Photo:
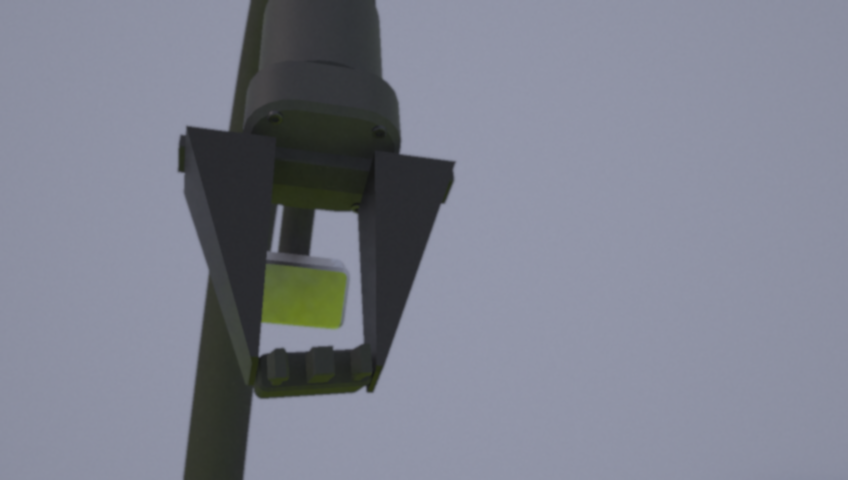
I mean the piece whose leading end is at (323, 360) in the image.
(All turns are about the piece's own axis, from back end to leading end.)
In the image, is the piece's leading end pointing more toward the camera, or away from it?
toward
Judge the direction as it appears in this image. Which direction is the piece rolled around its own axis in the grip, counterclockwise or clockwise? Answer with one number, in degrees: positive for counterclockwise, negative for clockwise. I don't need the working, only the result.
7
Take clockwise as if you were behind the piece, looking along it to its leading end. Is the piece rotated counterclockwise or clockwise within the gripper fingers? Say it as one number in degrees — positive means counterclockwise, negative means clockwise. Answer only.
-7
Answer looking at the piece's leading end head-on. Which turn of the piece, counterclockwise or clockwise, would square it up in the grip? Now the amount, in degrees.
7 degrees clockwise
